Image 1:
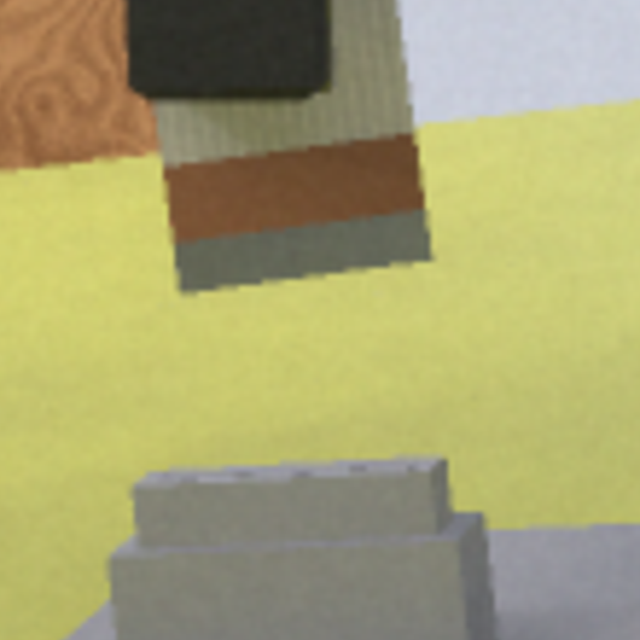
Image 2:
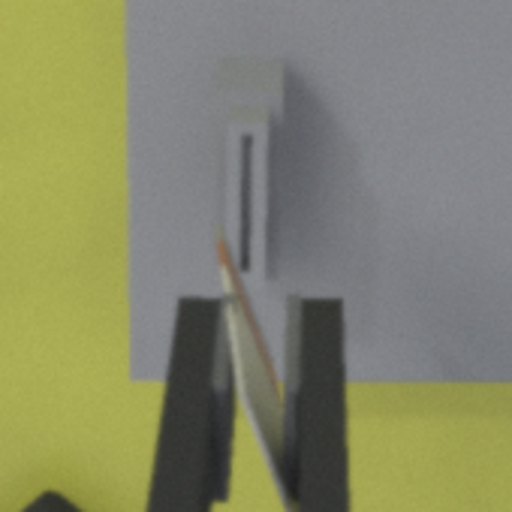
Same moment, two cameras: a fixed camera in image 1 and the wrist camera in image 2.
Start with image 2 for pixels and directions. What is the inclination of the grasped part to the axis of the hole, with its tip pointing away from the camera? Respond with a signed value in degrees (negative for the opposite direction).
3
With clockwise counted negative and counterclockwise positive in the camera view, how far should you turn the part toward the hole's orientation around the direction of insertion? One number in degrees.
-20°
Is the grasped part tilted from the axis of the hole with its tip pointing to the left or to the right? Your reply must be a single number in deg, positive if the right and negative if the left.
-6
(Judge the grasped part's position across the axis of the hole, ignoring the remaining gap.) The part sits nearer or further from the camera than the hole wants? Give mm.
Further, 3 mm.
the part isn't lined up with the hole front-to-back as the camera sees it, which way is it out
back, away from the camera
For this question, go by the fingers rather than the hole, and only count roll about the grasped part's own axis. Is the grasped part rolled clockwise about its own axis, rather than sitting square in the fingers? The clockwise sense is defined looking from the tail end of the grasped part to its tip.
No
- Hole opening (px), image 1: (287, 471)
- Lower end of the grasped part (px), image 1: (306, 277)
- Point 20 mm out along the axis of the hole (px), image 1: (257, 219)
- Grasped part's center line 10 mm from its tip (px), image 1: (288, 149)
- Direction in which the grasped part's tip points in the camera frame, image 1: [0.13, 0.99, -0.06]
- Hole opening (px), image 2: (246, 206)
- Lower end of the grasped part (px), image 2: (244, 293)
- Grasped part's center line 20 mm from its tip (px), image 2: (260, 391)
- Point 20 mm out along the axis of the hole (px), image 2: (242, 292)
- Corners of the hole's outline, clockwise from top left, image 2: (242, 136), (252, 136), (250, 274), (240, 274)
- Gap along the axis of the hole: 15 mm
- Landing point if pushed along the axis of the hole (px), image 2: (247, 228)
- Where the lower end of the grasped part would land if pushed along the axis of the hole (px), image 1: (328, 468)
